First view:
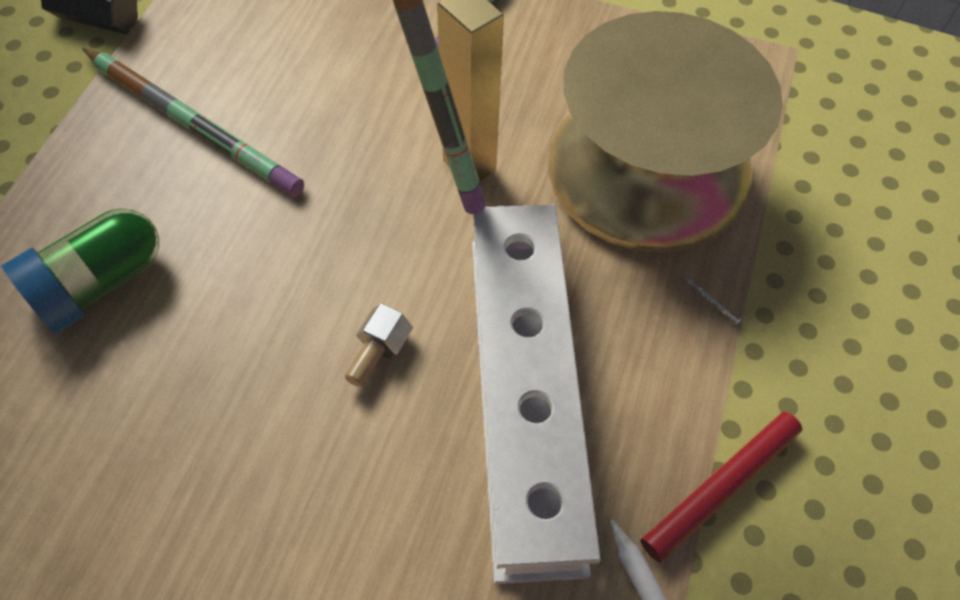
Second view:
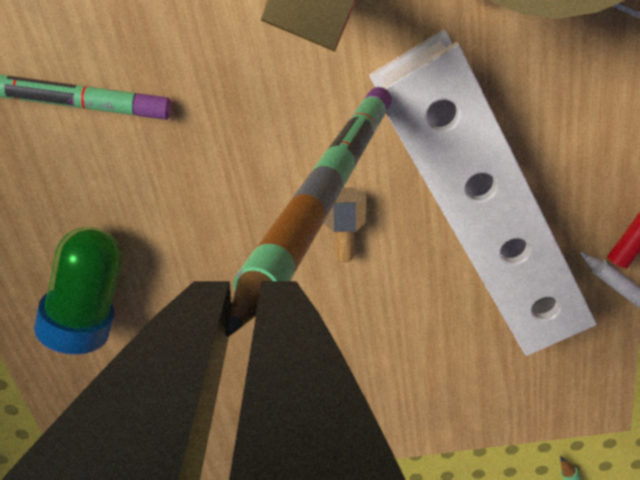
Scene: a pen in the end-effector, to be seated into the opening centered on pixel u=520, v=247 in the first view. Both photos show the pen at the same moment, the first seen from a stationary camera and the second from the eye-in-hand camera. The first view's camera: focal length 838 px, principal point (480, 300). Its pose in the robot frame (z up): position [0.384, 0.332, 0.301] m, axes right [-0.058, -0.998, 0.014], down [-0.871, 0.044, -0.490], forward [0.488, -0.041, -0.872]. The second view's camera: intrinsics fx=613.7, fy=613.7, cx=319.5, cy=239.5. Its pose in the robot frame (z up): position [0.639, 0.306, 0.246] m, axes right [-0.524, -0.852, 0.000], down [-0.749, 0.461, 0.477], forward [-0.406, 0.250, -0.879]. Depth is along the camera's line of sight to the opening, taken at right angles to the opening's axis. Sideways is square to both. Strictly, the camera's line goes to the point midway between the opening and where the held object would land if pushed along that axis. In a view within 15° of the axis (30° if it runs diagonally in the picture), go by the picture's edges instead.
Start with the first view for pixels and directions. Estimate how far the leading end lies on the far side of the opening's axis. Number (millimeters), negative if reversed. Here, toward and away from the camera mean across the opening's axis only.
16.0
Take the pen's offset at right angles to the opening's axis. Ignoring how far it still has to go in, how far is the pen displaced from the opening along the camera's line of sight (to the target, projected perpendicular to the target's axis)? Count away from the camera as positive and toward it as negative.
+16.0 mm
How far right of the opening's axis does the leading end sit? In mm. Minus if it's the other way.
-18.3
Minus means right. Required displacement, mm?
-18.3 mm
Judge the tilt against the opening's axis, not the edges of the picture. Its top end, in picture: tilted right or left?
left
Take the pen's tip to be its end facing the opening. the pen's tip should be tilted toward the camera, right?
no
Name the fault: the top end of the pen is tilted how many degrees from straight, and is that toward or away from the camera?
6 degrees away from the camera
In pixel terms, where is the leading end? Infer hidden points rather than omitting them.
(475, 207)
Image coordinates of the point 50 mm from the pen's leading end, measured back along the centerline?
(444, 111)
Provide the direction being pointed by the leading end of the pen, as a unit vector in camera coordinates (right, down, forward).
[0.21, 0.58, 0.79]
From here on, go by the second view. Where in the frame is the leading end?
(379, 98)
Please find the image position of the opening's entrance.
(443, 115)
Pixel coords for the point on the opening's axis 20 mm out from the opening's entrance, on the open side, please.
(453, 133)
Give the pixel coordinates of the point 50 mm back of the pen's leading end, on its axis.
(349, 146)
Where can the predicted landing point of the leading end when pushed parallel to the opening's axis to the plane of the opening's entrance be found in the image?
(379, 97)
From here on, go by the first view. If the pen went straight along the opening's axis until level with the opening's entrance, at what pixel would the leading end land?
(475, 210)
